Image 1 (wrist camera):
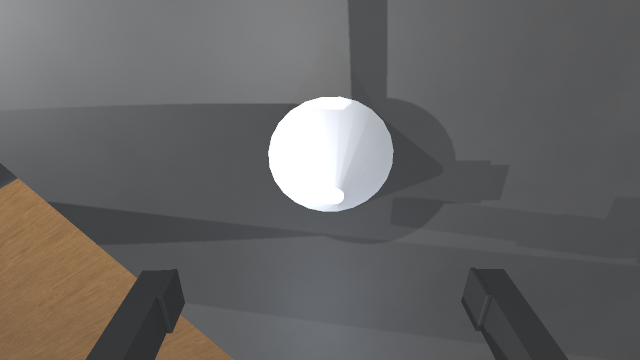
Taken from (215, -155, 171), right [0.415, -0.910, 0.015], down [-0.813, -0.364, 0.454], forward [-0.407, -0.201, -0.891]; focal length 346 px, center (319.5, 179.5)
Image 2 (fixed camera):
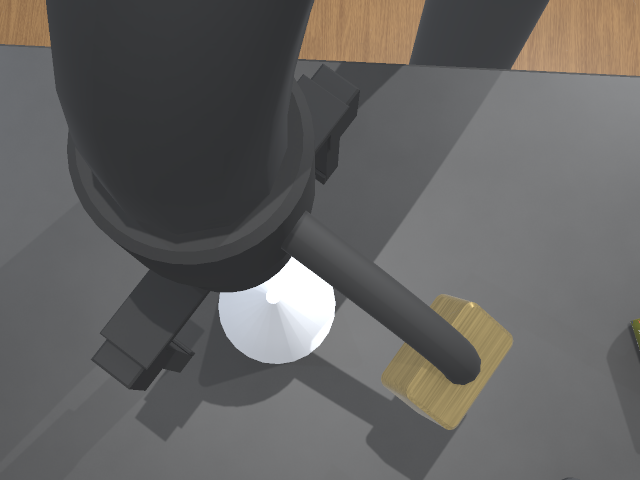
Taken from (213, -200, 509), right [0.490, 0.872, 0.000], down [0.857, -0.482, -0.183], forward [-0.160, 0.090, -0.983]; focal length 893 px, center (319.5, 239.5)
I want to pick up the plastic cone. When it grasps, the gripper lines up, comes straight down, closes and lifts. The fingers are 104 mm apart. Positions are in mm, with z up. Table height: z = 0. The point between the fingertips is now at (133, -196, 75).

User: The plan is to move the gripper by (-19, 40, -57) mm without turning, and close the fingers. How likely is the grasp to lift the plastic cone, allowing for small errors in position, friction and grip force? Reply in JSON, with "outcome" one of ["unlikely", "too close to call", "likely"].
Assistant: {"outcome": "unlikely"}
